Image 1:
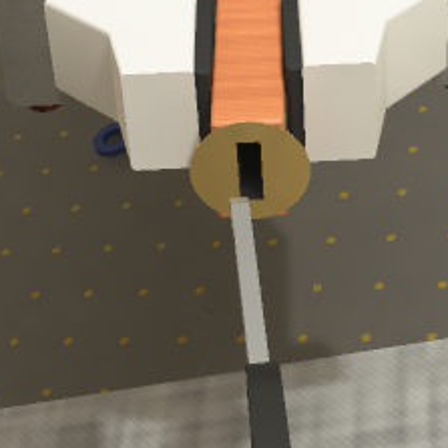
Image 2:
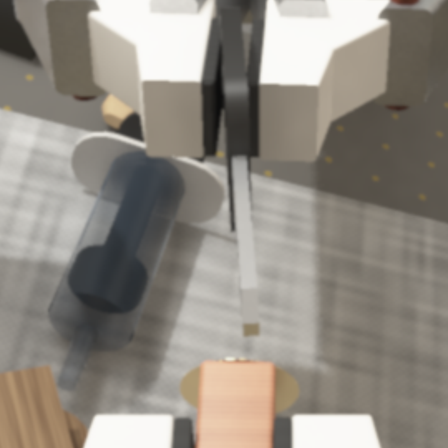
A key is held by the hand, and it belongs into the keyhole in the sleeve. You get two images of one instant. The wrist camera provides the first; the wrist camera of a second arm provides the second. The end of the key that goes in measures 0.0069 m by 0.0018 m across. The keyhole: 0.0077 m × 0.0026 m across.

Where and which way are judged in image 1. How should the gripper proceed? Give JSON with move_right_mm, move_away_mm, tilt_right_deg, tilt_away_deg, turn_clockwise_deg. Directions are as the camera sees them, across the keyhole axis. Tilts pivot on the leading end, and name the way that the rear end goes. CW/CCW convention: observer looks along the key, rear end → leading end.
{"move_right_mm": 1.1, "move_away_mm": 0.9, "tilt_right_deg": -6, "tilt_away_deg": -11, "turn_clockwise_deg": 0}
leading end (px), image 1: (238, 204)
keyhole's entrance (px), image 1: (250, 171)
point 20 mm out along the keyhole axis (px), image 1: (248, 296)
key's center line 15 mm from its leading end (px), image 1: (253, 321)
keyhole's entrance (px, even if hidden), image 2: (239, 390)
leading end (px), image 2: (251, 329)
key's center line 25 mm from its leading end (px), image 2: (240, 182)
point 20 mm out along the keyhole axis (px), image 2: (246, 238)
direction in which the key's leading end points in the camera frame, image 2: [0.07, 0.60, -0.80]
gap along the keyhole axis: 6.9 mm
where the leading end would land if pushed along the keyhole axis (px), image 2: (249, 385)
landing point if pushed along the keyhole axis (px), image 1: (239, 164)

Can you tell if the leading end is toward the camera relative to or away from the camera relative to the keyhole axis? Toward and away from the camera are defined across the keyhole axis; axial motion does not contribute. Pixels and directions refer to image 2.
toward

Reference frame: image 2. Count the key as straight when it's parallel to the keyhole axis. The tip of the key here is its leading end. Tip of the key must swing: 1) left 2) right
1

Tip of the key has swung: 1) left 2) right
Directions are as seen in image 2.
2
